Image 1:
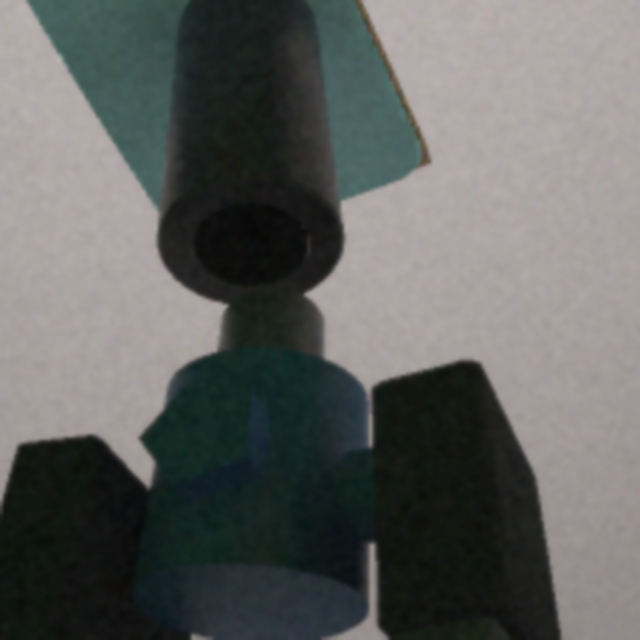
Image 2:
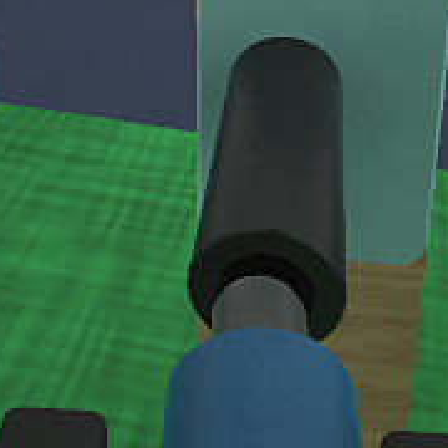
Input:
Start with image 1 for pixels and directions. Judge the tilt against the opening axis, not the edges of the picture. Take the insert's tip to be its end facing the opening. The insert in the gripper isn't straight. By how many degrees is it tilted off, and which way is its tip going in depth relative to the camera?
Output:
4°, tip toward the camera
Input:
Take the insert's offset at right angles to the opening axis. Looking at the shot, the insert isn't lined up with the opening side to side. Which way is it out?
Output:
Right
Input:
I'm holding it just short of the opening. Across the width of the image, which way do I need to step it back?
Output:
To the left.
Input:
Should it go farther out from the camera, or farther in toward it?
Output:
Farther in toward the camera, 4.1 mm.
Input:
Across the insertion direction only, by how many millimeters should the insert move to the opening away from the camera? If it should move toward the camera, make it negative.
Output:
-4.1 mm
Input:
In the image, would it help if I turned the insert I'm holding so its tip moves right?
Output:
No
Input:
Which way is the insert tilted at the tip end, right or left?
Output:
Right
